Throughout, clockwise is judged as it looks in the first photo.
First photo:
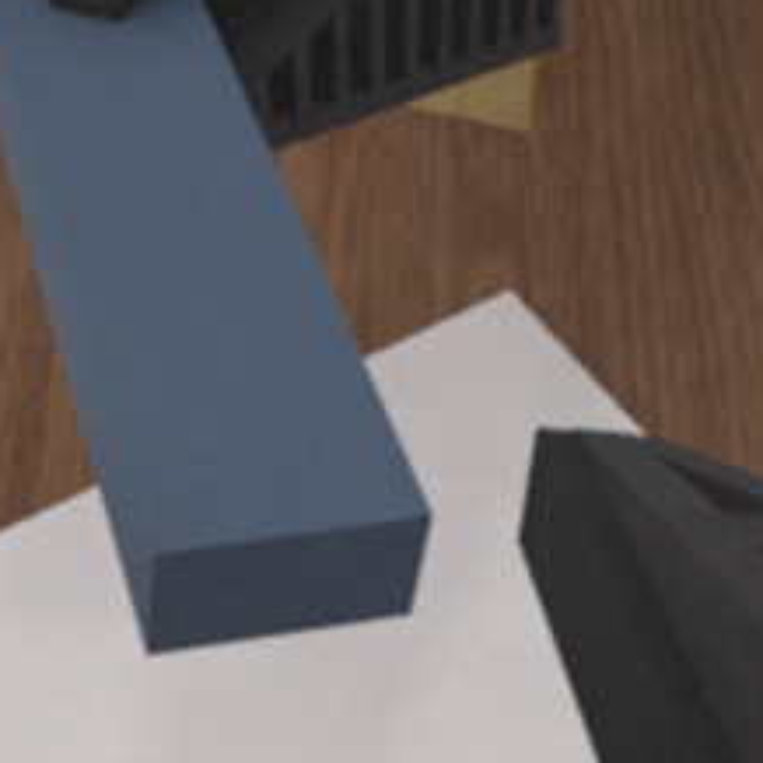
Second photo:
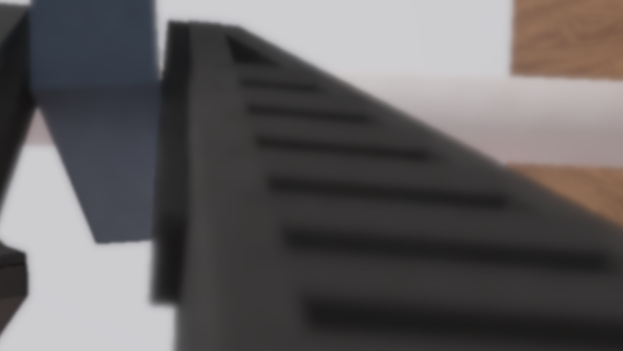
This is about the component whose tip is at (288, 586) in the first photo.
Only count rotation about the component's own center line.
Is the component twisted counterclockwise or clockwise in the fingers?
Clockwise
